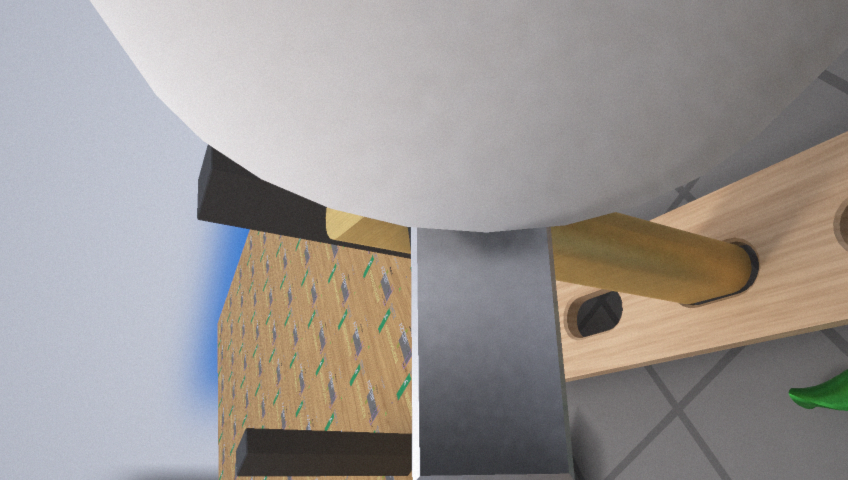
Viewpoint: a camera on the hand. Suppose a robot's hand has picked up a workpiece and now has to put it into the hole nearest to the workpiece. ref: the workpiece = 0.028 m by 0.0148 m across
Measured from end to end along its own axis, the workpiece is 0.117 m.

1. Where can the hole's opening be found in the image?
(711, 273)
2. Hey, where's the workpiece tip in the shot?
(706, 274)
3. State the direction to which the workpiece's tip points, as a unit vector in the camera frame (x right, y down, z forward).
[0.86, 0.17, 0.49]
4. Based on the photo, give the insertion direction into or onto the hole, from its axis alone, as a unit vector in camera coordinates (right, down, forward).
[0.87, 0.18, 0.45]
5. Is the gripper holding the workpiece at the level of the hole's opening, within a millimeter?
yes
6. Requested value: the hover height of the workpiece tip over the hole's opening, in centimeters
0.07 cm
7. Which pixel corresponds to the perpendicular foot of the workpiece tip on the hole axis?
(710, 273)
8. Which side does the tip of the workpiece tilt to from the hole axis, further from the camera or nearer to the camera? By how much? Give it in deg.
further, 2°
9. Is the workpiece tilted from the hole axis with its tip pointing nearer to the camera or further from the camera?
further
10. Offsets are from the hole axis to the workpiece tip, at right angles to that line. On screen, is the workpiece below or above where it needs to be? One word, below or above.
below
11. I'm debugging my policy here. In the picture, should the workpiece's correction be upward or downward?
Upward
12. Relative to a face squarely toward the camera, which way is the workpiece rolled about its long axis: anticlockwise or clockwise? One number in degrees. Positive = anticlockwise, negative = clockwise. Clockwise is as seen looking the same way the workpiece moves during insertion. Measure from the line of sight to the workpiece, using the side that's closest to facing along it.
27
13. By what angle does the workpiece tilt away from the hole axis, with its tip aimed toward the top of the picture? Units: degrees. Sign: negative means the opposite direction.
0
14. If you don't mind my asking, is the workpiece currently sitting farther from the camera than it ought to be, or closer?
farther
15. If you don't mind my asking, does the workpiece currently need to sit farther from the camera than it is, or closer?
closer
